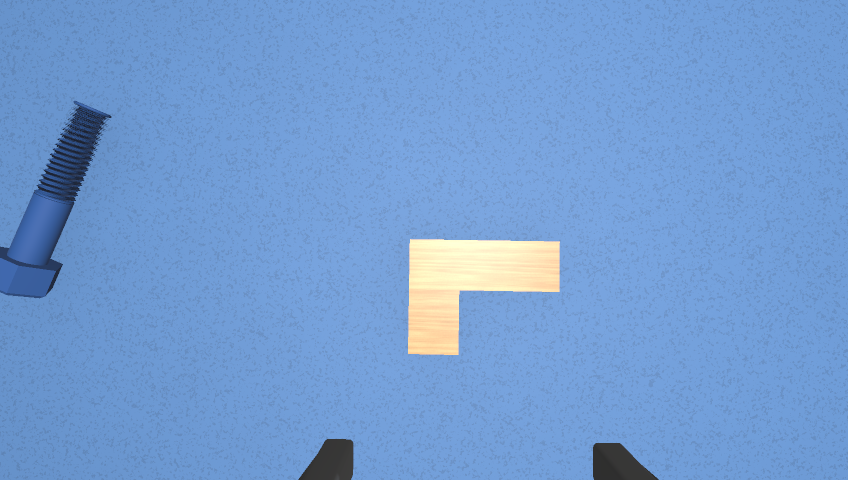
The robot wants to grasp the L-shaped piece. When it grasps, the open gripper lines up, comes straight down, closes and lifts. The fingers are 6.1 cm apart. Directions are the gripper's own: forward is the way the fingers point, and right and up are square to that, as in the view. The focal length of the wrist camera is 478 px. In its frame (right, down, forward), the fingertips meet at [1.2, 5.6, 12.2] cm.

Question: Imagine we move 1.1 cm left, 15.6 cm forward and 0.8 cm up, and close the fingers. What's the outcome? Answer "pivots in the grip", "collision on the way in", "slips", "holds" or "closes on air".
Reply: holds
